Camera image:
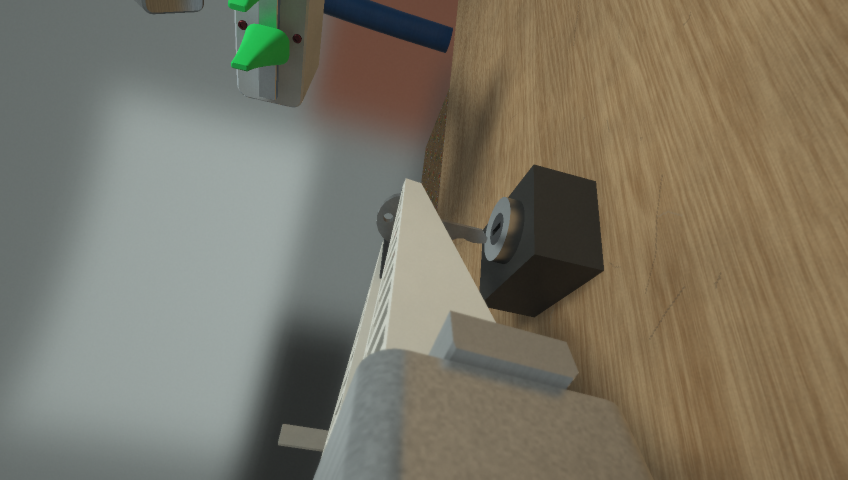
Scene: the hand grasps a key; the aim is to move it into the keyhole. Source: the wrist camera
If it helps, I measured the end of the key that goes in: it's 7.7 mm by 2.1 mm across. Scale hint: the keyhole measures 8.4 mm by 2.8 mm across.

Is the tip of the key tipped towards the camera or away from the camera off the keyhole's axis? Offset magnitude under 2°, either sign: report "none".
none

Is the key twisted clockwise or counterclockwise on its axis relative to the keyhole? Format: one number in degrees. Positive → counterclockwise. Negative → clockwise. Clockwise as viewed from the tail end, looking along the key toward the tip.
+35

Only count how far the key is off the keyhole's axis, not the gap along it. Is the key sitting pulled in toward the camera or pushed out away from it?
Pushed out away from the camera, 3 mm.

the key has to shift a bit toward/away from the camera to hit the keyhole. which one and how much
toward, 3 mm

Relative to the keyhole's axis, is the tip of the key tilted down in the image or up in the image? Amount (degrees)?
0°
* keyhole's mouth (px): (496, 228)
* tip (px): (486, 239)
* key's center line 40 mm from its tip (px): (392, 217)
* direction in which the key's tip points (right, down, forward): [0.96, 0.22, 0.18]
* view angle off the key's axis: 72°
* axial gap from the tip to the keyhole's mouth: 2 mm
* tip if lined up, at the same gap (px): (491, 227)
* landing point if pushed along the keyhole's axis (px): (491, 240)
